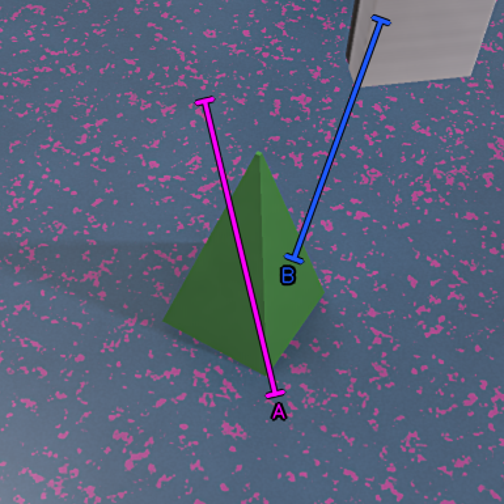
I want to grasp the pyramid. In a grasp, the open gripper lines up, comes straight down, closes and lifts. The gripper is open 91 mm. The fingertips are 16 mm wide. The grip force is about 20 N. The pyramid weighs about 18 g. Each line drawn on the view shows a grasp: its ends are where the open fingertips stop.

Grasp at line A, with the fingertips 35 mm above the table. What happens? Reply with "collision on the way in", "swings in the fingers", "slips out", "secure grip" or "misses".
secure grip
